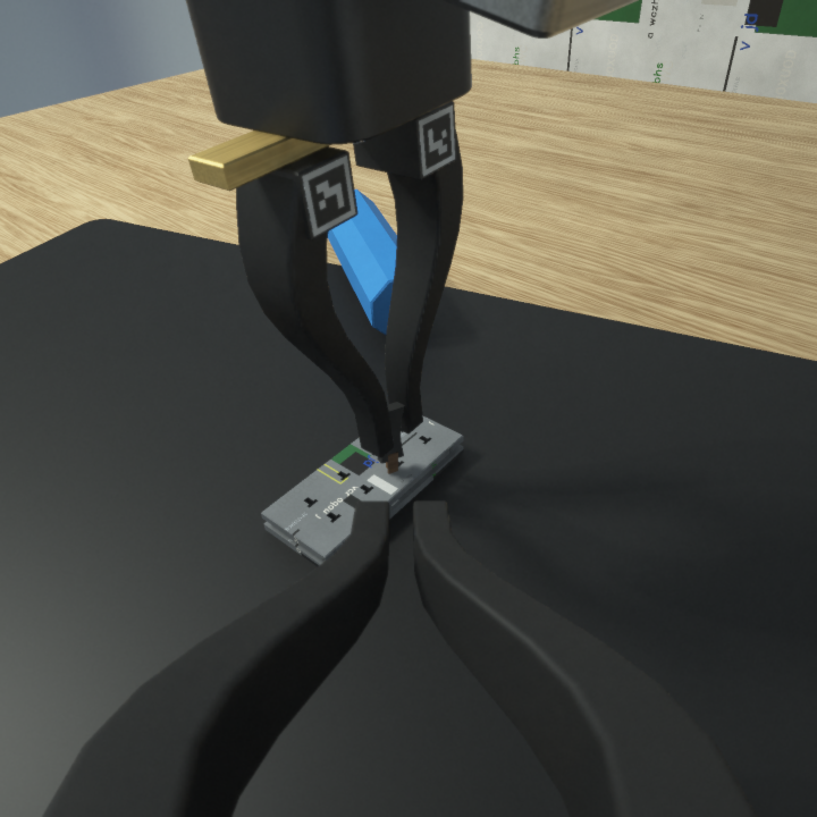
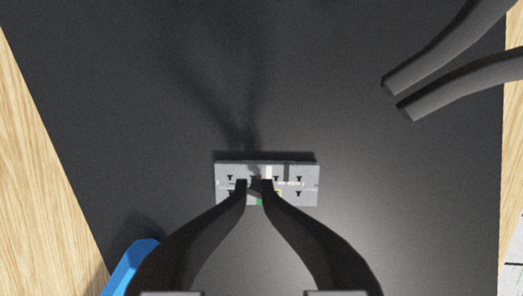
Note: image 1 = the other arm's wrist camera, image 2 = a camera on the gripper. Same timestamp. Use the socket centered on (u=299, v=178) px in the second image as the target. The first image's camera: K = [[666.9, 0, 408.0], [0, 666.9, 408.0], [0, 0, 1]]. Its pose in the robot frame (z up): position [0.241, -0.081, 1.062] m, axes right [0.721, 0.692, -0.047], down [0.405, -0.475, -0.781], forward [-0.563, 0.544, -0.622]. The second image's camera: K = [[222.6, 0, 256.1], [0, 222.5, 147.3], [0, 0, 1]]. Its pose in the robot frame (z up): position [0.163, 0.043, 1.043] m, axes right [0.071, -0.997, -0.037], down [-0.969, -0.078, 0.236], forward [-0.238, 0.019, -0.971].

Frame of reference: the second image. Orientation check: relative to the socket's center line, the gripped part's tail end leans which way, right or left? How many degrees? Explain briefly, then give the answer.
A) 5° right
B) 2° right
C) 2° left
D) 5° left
Leading end at (258, 177)
20 mm back along its center line: (255, 187)
If it were straight, that would be at (257, 187)
The difference has a component of 2.4 px left
At about 1.49 px/mm, that's 2.4 / 1.49 = 1.6 mm
Its tail end leans asin(1.6 / 20) = 5° that way, so its leading end points right
Final answer: D
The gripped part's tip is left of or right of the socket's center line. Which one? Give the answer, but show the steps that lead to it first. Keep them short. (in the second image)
Leading end at (258, 177), socket at (299, 178)
Gap along the axis ≈ 0.3 mm
Pushed straight in, it lands at (258, 176)
Its miss has a component of 39.8 px left
Scale that way ≈ 1.33 px/mm
Offset = 39.8 / 1.33 = 29.9 mm
Final answer: left
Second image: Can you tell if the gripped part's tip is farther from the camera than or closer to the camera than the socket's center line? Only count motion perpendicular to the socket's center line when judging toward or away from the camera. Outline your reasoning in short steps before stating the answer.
The second image: leading end at (258, 177), socket at (299, 178)
The first image: leading end at (390, 469), socket at (332, 516)
Let g be the gap along the axis, d the offset away from the second image's camera, and s the offset to the right in the second image
s ≈ -29.9 mm
In the second image it looks -11.8 mm out along the axis: 0.39 g + 0.9 d + 0.2 s = -11.8
In the first image it looks 13.2 mm out along the axis: 0.68 g + 0.49 d - 0.54 s = 13.2
Solving: g = 0.5 mm, d = -6.7 mm
Final answer: closer
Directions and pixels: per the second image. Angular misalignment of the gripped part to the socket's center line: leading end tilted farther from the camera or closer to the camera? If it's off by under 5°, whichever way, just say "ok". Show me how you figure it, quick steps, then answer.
Leading end at (258, 177)
20 mm back along its center line: (255, 187)
If it were straight, that would be at (257, 187)
The difference has a component of 0.6 px closer to the camera
At about 1.4 px/mm, that's 0.6 / 1.4 = 0.4 mm
Its tail end leans asin(0.4 / 20) = 1° that way, so its leading end points farther from the camera
Final answer: ok
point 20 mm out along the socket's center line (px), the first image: (325, 476)
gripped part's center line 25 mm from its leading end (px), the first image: (390, 416)
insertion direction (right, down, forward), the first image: [0.05, 0.78, 0.62]
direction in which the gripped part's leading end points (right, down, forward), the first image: [-0.01, 0.82, 0.58]
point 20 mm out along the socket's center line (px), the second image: (303, 190)
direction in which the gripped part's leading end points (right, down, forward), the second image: [0.12, -0.23, 0.97]
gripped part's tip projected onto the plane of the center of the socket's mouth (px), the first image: (390, 470)
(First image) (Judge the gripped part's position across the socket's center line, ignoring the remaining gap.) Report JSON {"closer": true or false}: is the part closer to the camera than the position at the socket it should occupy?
{"closer": false}
